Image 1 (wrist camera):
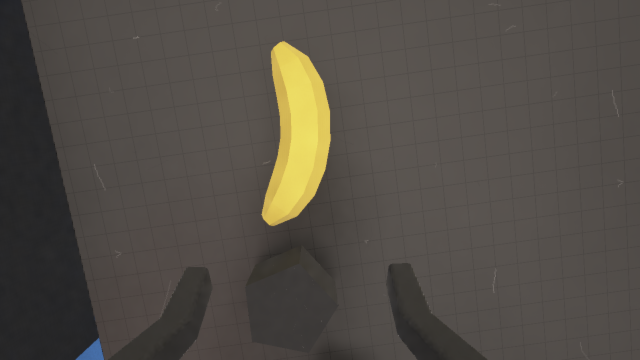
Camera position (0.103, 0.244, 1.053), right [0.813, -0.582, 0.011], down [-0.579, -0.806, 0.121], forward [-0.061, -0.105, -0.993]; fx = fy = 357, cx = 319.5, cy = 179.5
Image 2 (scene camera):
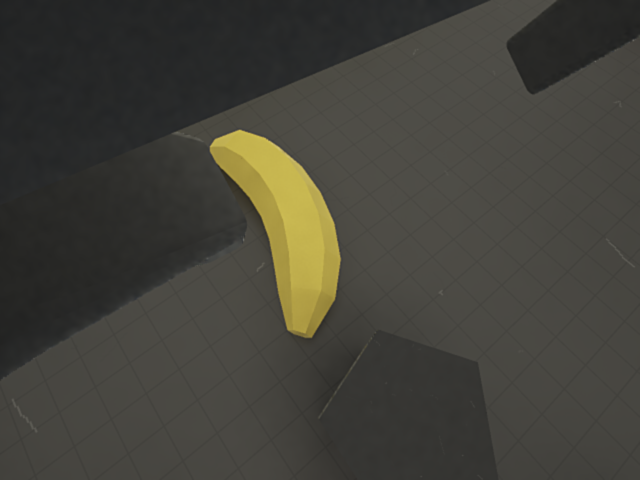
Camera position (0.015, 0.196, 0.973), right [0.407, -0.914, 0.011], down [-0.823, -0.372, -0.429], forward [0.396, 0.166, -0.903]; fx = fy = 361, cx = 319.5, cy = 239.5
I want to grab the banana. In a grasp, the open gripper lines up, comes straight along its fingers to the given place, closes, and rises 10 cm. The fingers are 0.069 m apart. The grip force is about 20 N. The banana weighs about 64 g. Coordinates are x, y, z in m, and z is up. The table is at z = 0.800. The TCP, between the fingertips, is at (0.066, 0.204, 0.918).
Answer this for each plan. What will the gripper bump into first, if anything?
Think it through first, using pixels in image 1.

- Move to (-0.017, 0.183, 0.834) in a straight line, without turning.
Path of the gripper's tip: (299, 277) to (220, 323)
Height above the table: 0.118 m to 0.034 m
After 0.110 m, a finger hits the pentagonal block at (291, 326).
Answer: The pentagonal block
